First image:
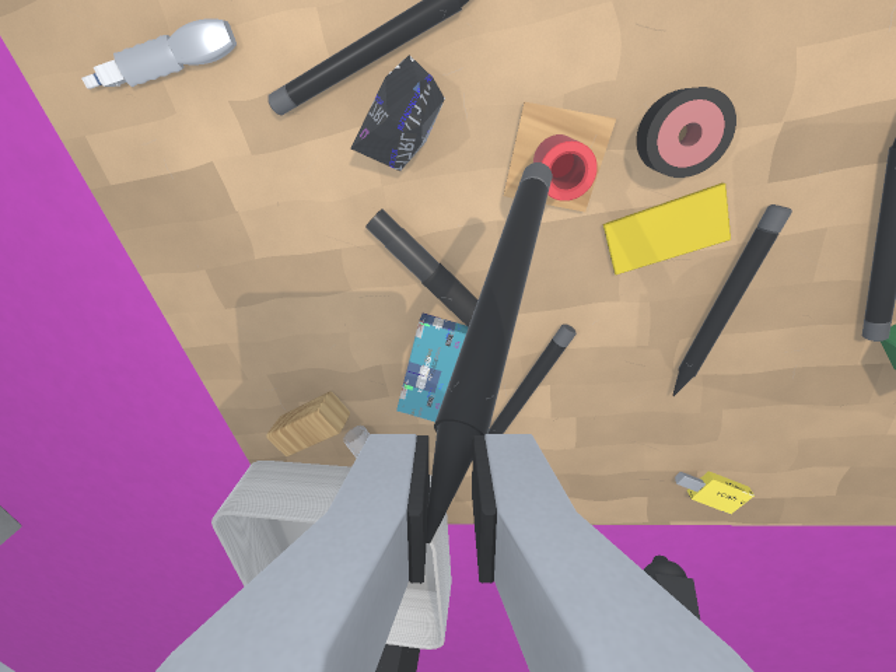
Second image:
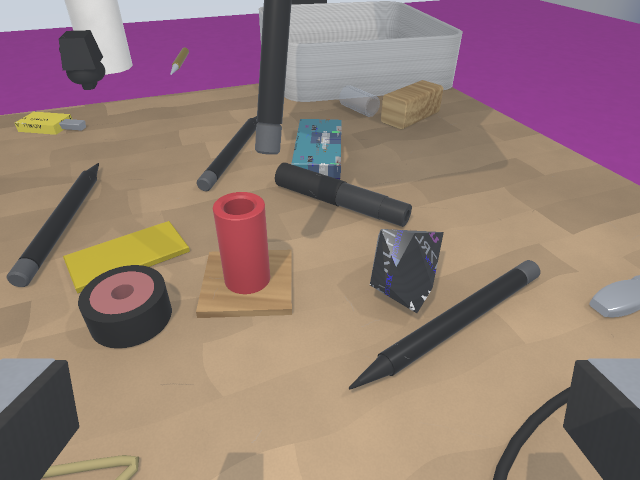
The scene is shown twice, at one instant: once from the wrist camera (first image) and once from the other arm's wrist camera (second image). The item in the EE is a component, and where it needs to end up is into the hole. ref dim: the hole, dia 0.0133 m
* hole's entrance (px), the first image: [567, 172]
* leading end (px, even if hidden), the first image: [537, 175]
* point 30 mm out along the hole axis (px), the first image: [580, 185]
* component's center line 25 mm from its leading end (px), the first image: [525, 215]
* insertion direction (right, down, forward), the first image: [0.13, -0.49, 0.86]
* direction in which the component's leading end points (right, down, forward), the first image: [0.28, -0.72, 0.63]
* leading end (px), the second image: [267, 153]
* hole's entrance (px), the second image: [238, 204]
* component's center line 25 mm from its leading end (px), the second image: [271, 86]
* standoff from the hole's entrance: 23.9 mm
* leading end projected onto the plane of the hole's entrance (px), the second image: [270, 203]
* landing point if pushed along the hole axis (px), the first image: [533, 166]

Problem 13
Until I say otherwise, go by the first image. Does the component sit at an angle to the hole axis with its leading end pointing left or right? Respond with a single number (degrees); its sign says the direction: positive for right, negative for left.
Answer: +10

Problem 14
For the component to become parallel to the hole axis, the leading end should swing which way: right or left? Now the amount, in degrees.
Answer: 10° left

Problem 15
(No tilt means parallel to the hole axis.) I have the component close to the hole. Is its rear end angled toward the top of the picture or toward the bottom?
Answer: Bottom

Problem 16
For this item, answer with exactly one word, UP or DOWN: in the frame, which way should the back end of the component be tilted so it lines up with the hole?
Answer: UP

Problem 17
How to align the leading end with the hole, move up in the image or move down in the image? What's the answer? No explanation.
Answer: down

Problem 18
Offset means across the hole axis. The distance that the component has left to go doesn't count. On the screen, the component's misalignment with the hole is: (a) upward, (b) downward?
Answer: (a) upward

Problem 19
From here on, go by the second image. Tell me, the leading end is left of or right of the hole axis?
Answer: right

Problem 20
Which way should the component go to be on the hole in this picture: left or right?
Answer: left
